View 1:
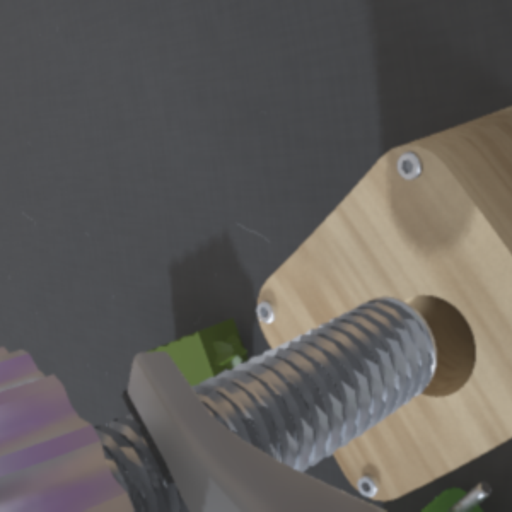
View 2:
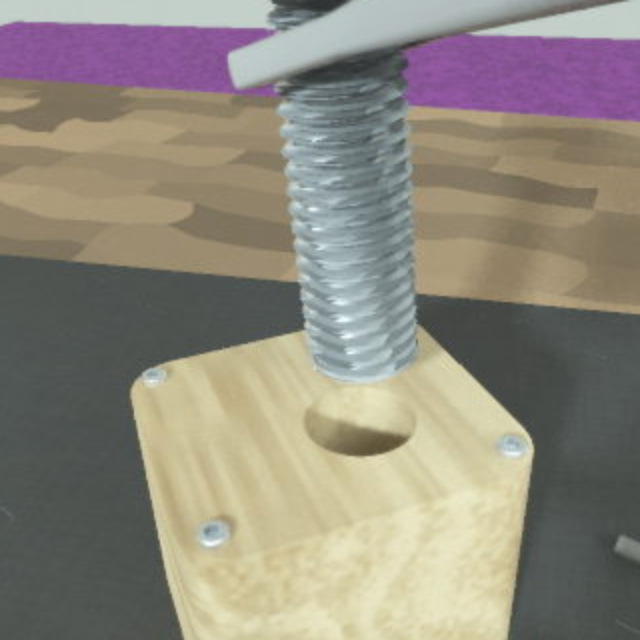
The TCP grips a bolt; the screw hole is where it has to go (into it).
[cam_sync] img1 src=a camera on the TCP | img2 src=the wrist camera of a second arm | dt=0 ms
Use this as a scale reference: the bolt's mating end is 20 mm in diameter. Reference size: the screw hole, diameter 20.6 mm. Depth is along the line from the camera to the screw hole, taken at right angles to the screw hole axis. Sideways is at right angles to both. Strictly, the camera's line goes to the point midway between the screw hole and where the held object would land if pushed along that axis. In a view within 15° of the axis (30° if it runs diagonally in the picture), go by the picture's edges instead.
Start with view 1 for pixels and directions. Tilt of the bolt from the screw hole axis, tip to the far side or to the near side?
Near side
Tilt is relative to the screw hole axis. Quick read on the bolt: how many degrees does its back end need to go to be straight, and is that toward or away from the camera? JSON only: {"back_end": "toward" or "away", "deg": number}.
{"back_end": "toward", "deg": 4}
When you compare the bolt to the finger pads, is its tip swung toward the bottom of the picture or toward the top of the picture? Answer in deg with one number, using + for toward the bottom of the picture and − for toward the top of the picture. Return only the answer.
-10
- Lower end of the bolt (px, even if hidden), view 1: (394, 346)
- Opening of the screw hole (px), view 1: (429, 346)
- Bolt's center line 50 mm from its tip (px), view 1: (164, 470)
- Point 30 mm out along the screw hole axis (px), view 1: (330, 411)
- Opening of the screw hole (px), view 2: (359, 419)
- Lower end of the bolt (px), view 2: (363, 354)
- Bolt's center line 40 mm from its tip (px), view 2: (345, 137)
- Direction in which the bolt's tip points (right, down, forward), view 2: [0.12, 0.83, 0.54]
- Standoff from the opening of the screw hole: 11.3 mm
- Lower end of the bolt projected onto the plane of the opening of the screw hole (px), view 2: (363, 405)
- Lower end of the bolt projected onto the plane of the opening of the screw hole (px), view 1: (427, 324)
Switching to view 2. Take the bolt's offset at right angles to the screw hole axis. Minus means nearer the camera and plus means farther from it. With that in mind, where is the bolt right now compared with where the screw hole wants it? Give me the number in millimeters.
+4.4 mm
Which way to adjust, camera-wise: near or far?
Near.
